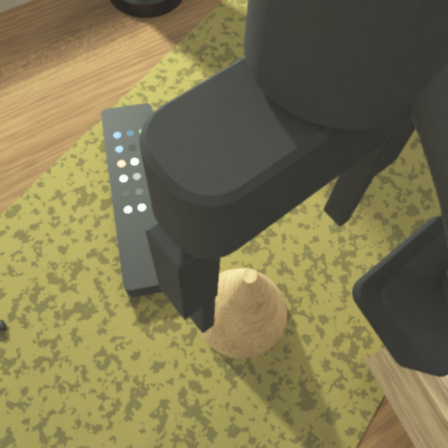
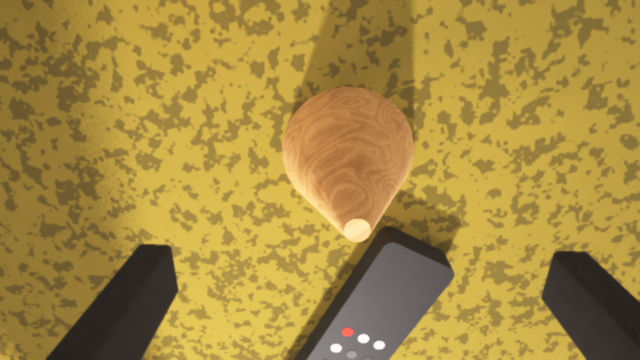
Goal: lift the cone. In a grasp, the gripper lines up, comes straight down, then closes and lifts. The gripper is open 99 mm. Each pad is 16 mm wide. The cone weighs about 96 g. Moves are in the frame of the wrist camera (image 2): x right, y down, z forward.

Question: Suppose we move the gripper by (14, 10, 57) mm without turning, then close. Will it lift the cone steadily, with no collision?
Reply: No
